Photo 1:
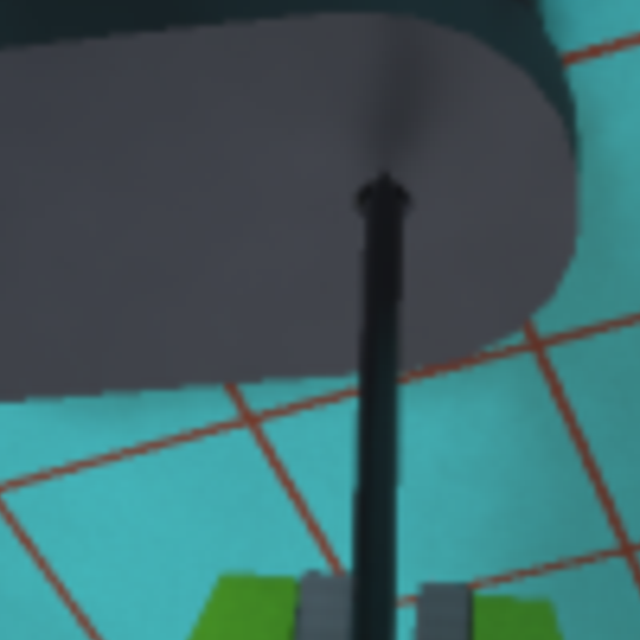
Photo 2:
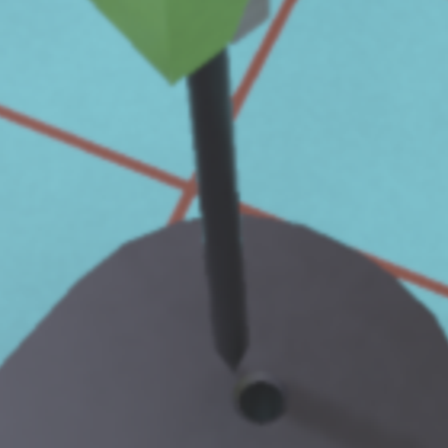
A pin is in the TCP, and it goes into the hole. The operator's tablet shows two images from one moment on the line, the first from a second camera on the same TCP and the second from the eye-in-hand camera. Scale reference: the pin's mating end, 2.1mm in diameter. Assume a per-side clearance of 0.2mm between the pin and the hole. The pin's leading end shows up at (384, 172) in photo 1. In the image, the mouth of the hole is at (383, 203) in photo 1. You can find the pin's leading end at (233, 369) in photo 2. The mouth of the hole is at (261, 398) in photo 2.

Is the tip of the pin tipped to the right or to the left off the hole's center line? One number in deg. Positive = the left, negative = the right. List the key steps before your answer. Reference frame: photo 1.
Tip at (384, 172)
30 mm back along its center line: (374, 527)
If it were straight, that would be at (357, 549)
The difference has a component of 15.4 px to the right
At about 21.16 px/mm, that's 15.4 / 21.16 = 0.7 mm
Its back end leans asin(0.7 / 30) = 1° that way, so its tip points to the left
Answer: 1

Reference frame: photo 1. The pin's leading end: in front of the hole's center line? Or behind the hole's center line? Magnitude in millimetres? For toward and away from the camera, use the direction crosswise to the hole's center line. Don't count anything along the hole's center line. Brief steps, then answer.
Photo 1: tip at (384, 172), hole at (383, 203)
Photo 2: tip at (233, 369), hole at (261, 398)
Let g be the gap along the axis, d the offset away from photo 1's camera, and s the offset to the right in photo 1
s ≈ -0.1 mm
In photo 1 it looks -1.8 mm out along the axis: 0.61 g + 0.79 d = -1.8
In photo 2 it looks 1.7 mm out along the axis: 0.43 g - 0.7 d + 0.57 s = 1.7
Solving: g = 0.2 mm, d = -2.4 mm
Answer: in front, 2.4 mm

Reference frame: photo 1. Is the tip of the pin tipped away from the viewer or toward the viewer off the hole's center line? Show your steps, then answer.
Tip at (384, 172)
30 mm back along its center line: (374, 527)
If it were straight, that would be at (357, 549)
The difference has a component of 22.3 px toward the viewer
At about 14.64 px/mm, that's 22.3 / 14.64 = 1.5 mm
Its back end leans asin(1.5 / 30) = 3° that way, so its tip points away from the viewer
Answer: away
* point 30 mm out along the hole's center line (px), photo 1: (356, 580)
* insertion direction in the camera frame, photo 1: [0.06, -0.75, 0.66]
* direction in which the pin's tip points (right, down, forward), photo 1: [0.04, -0.72, 0.69]
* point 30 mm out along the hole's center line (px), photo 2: (250, 116)
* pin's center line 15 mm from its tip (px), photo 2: (221, 230)
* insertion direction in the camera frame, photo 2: [-0.07, 0.31, 0.95]
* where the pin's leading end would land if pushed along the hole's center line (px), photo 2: (233, 370)
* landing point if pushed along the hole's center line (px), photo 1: (385, 170)

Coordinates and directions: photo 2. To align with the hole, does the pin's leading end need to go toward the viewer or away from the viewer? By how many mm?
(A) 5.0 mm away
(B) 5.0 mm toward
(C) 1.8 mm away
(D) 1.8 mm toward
D

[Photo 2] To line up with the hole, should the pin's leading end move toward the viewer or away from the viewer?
toward
